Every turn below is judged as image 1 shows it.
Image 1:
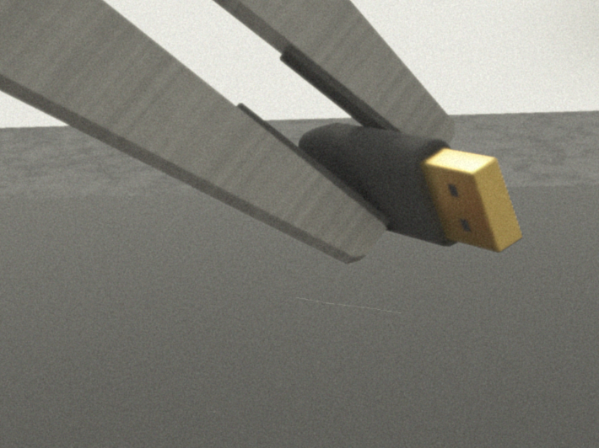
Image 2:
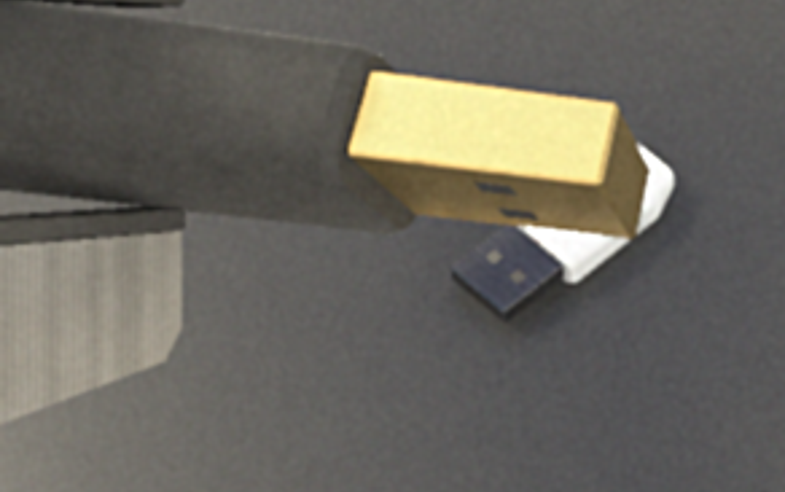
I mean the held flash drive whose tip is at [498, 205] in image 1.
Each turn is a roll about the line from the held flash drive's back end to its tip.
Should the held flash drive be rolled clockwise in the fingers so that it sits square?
No
